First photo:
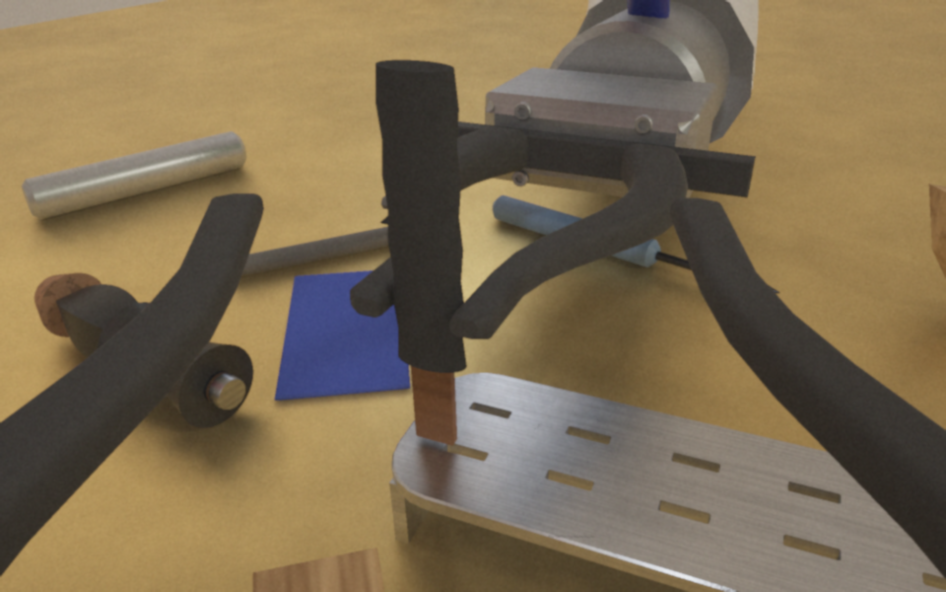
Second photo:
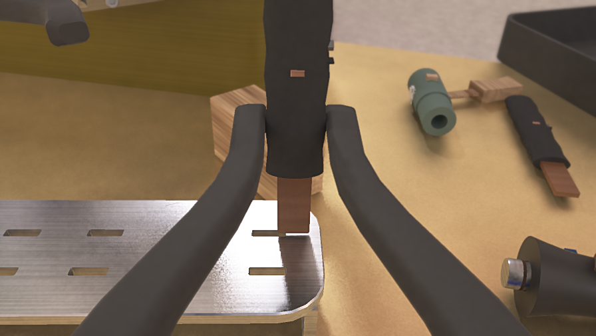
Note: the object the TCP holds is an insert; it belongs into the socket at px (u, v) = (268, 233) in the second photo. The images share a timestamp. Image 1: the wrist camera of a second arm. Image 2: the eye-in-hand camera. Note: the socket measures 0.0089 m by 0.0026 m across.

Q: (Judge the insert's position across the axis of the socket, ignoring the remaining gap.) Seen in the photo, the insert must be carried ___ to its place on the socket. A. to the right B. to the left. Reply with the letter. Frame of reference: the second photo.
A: B
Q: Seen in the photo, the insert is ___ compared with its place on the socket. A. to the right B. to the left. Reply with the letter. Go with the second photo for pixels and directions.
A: A
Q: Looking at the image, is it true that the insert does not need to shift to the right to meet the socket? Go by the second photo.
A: Yes
